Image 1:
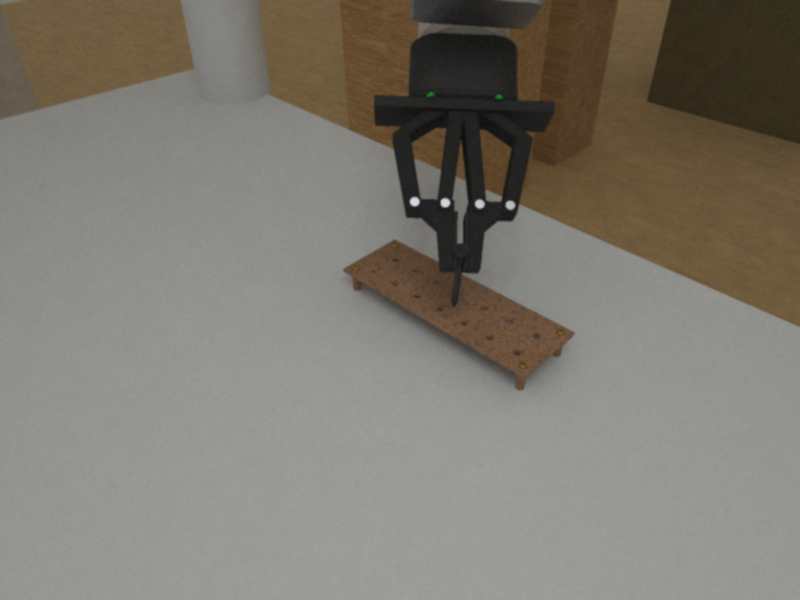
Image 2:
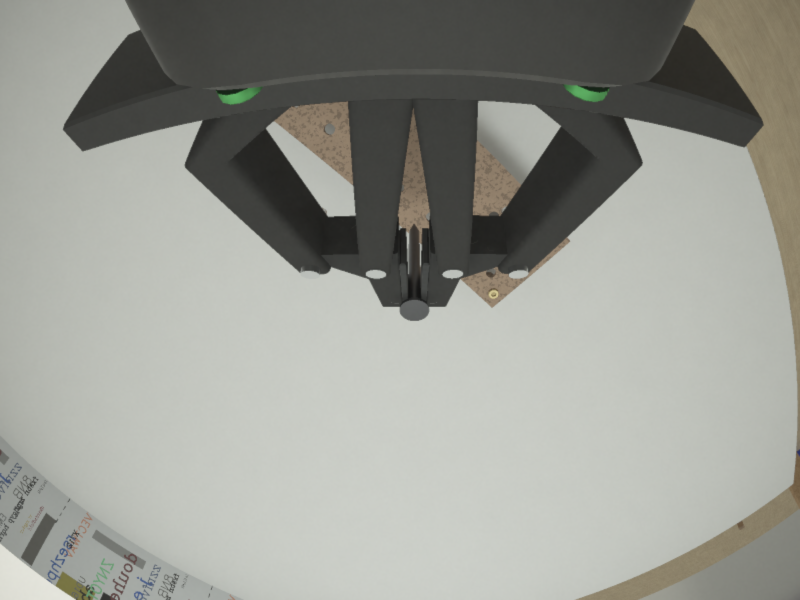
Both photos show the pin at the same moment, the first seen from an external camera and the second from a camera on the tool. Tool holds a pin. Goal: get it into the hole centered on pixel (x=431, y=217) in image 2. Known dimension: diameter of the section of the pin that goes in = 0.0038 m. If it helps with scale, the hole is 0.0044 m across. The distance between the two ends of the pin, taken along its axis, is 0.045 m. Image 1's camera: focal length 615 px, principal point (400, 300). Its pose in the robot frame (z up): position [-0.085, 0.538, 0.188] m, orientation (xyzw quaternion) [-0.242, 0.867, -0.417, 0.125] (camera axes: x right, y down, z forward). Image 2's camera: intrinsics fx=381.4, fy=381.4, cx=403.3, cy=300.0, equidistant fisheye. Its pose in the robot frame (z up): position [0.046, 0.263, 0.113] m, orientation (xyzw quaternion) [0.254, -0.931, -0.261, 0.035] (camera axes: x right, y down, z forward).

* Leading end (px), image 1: (453, 307)
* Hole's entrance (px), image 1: (464, 322)
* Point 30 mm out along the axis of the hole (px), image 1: (467, 278)
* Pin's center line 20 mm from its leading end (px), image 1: (456, 283)
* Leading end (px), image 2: (414, 224)
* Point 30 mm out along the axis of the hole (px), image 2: (431, 245)
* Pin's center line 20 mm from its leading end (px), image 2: (414, 256)
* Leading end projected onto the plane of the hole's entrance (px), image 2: (415, 215)
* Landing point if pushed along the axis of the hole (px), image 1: (452, 322)
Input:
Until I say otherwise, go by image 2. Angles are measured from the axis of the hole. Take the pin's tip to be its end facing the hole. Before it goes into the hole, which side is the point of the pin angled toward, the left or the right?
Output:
It's angled toward the left.
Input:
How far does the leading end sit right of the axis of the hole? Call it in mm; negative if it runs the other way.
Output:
-6.4
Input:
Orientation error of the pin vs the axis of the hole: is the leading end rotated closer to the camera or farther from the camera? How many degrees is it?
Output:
13° closer
